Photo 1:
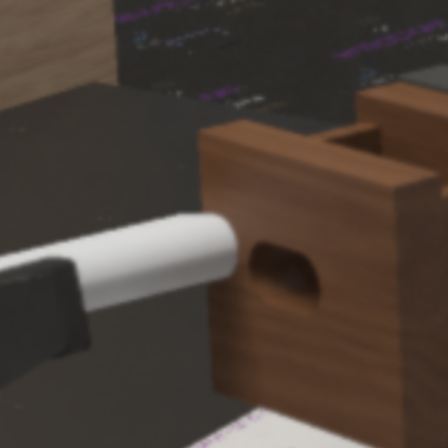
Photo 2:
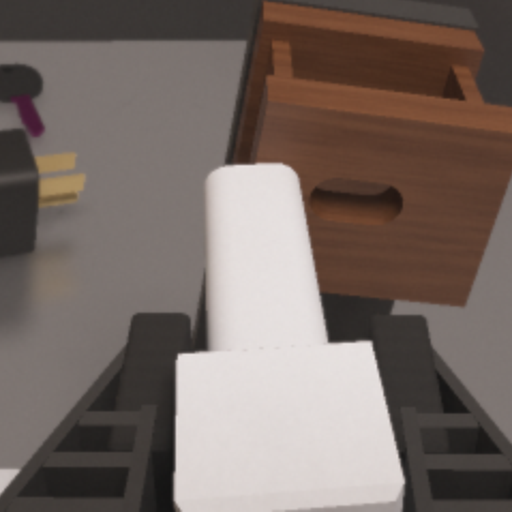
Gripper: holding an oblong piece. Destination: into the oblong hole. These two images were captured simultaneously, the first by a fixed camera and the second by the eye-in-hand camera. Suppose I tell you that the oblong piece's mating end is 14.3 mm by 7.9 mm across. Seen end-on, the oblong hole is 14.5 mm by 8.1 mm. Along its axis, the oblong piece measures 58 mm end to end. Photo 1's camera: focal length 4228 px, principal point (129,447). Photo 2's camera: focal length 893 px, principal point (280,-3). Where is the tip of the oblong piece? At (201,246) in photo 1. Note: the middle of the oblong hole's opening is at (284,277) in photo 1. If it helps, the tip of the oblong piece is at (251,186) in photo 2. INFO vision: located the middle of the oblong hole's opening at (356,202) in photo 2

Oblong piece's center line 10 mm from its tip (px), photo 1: (139,261)
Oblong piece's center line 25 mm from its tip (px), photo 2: (264,308)
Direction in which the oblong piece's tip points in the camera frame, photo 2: [-0.09, -0.41, 0.91]
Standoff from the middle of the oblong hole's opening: 0.5 mm
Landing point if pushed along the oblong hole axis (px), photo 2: (251,184)
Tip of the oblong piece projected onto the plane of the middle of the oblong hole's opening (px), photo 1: (204,245)

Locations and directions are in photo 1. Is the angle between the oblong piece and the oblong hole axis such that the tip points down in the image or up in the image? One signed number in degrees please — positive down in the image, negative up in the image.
1

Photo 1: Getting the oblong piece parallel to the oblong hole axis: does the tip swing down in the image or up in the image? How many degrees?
Up, 1°

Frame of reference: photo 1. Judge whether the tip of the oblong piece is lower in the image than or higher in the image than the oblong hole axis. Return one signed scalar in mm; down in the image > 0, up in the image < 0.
-6.5

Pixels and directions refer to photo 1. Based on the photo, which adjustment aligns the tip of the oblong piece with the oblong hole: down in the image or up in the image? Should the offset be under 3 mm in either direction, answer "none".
Down

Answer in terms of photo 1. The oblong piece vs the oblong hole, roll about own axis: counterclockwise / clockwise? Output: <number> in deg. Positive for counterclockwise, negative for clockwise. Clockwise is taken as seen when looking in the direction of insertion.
10

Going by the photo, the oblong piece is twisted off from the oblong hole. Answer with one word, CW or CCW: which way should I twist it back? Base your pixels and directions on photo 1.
CW

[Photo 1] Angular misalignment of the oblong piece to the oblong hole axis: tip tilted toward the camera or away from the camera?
Away

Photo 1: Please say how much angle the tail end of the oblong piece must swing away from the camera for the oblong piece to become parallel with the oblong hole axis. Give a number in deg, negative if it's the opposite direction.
3

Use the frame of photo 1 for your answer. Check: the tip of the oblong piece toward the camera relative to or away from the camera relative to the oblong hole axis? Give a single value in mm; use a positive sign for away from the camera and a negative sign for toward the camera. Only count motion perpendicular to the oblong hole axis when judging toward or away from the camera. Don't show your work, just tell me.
15.0

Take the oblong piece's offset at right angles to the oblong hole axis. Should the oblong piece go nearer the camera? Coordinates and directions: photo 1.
Yes
